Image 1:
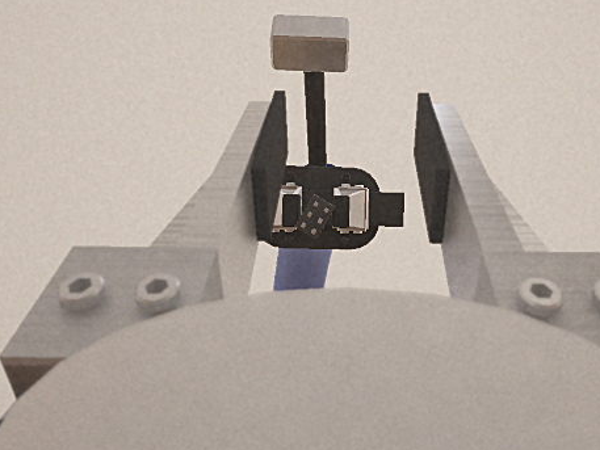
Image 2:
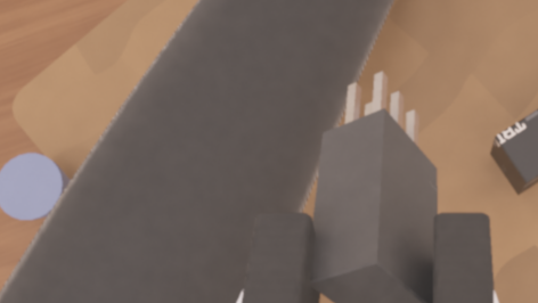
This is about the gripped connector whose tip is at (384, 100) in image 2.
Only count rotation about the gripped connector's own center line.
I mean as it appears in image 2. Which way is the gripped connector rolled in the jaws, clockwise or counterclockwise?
counterclockwise
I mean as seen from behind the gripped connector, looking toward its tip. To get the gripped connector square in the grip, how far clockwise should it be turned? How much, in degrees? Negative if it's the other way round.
29
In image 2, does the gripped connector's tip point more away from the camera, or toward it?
away
